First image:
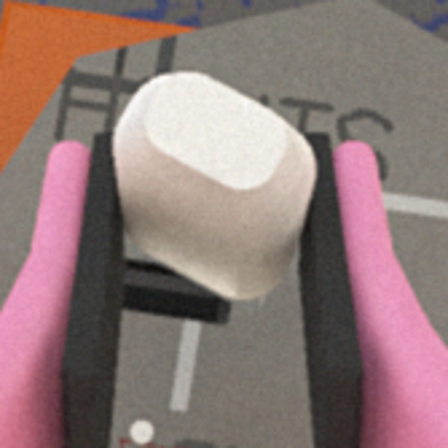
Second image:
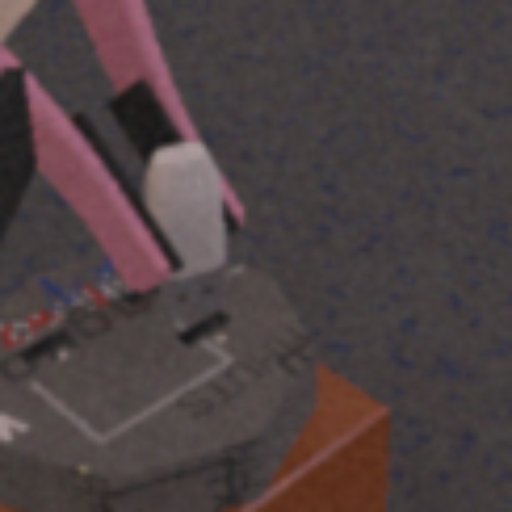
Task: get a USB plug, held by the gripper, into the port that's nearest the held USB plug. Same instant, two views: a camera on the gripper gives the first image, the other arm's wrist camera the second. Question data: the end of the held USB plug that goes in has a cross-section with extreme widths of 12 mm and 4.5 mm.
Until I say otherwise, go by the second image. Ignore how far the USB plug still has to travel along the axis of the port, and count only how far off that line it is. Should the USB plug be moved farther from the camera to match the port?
Yes
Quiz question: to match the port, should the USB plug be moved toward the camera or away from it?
Away from it
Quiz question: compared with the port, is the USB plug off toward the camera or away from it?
Toward it
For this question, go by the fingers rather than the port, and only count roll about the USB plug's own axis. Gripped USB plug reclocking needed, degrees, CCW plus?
+29°
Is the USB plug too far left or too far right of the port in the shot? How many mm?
Left, 2.1 mm
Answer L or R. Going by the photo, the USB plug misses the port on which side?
L
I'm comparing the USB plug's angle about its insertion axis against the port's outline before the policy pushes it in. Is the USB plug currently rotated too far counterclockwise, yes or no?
No.
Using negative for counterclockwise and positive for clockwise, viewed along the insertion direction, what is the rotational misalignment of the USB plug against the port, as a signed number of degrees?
+20°
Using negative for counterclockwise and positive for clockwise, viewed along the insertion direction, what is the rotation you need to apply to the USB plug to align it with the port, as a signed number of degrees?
-20°
